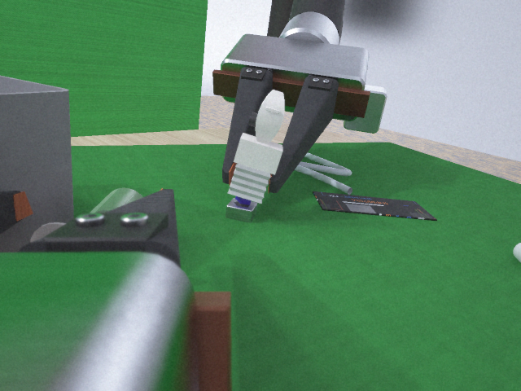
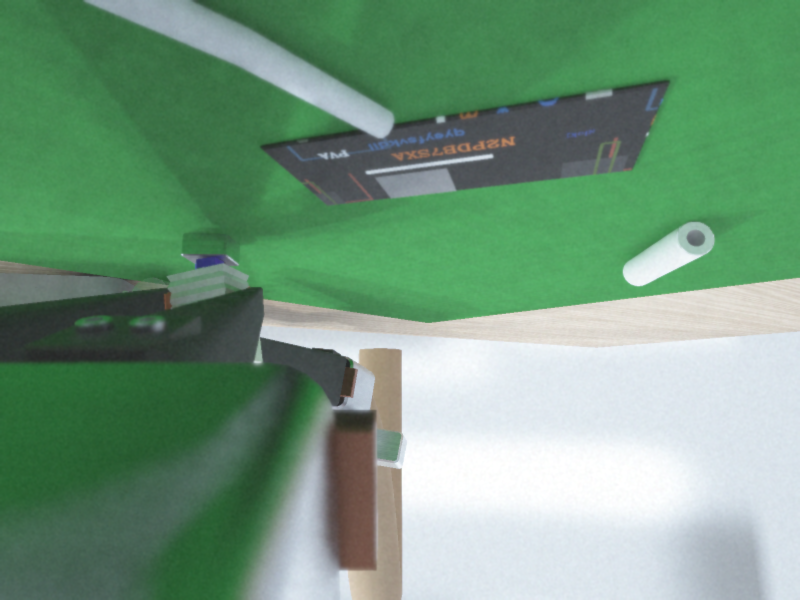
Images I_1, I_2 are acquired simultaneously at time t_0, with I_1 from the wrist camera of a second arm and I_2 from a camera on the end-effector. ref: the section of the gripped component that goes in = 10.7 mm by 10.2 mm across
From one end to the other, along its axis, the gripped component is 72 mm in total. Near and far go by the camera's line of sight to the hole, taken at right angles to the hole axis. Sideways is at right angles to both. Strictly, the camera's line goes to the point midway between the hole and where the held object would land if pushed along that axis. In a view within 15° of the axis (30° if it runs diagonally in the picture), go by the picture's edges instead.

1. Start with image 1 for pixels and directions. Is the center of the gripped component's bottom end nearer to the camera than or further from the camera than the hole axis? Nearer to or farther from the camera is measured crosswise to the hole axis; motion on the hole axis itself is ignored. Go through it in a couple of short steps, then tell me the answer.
Image 1: tip at (243, 201), hole at (242, 204)
Image 2: tip at (208, 261), hole at (211, 260)
Let g be the gap along the axis, d the offset away from image 1's camera, and s the offset to the right in image 1
s ≈ 0.4 mm
In image 1 it looks 1.7 mm out along the axis: 0.93 g + 0.36 d = 1.7
In image 2 it looks 0.3 mm out along the axis: 0.97 g - 0.2 d - 0.14 s = 0.3
Solving: g = 0.9 mm, d = 2.5 mm
So: further

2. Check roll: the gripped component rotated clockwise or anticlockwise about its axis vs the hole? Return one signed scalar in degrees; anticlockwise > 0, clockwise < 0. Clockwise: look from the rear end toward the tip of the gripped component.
10

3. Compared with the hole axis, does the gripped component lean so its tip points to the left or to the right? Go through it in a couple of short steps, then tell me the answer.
Tip at (243, 201)
50 mm back along its center line: (266, 127)
If it were straight, that would be at (252, 124)
The difference has a component of 14.3 px to the right
At about 1.67 px/mm, that's 14.3 / 1.67 = 8.6 mm
Its rear end leans asin(8.6 / 50) = 10° that way, so its tip points to the left
So: left
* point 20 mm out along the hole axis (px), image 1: (246, 174)
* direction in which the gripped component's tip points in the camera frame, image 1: [-0.29, 0.89, 0.35]
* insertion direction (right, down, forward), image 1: [-0.12, 0.93, 0.35]
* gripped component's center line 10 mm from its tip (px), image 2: (210, 286)
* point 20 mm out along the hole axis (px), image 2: (207, 312)
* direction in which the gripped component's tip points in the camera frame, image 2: [-0.17, -0.96, 0.21]
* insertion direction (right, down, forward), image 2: [0.00, -0.98, 0.18]
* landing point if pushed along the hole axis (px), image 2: (208, 259)
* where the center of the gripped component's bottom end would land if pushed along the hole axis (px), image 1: (243, 202)
